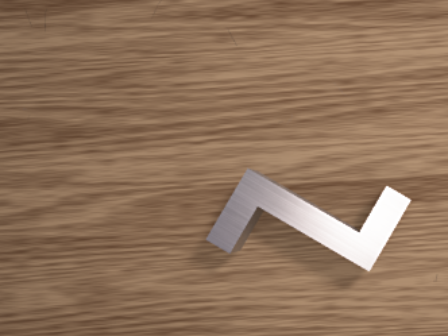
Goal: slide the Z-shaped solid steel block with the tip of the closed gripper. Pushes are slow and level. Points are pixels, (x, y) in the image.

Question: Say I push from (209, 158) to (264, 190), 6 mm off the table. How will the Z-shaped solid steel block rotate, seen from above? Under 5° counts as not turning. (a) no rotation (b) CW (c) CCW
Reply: a
